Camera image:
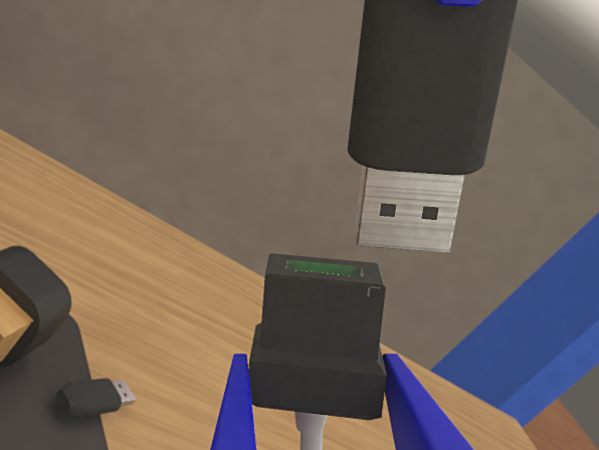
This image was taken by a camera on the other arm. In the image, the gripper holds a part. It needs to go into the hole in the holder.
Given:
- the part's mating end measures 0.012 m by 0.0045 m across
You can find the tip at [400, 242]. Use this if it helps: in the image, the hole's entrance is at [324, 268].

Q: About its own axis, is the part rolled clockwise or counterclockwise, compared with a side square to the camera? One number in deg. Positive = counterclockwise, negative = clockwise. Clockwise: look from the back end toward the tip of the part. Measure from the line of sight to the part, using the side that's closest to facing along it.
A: 11
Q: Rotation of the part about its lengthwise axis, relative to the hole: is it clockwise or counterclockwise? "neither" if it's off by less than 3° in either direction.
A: neither
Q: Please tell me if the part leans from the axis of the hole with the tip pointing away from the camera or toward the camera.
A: Away
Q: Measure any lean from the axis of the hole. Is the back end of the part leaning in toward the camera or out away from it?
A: toward
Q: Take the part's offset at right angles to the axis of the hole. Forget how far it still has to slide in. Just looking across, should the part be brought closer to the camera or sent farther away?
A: farther away
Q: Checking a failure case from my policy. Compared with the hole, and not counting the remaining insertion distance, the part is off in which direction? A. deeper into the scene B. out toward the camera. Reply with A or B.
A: B
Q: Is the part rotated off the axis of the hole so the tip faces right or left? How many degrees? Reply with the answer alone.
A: Left, 1°
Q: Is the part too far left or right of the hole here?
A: right
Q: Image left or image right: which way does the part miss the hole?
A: Image right
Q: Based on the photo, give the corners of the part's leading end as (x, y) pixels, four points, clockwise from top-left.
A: [354, 231], [443, 237], [449, 254], [356, 246]
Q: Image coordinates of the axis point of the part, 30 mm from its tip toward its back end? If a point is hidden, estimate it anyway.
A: [436, 15]
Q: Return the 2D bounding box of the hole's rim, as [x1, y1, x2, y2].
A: [285, 259, 363, 276]
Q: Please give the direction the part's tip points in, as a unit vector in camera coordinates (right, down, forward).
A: [-0.02, 0.90, 0.43]
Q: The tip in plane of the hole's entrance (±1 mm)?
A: No
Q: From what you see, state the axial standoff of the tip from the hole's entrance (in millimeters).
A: 11.8 mm
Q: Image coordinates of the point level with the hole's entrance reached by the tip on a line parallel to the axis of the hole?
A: [390, 324]
